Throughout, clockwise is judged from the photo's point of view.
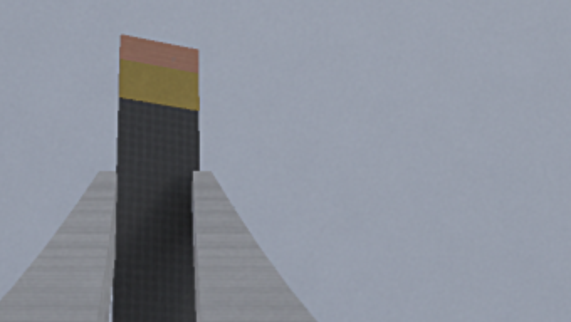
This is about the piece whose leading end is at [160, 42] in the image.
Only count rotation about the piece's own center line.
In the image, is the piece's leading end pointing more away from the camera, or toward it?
Away
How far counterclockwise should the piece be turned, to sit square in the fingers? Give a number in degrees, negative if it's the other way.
26
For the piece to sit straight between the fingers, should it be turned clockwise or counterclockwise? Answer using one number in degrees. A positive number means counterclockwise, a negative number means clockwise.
26
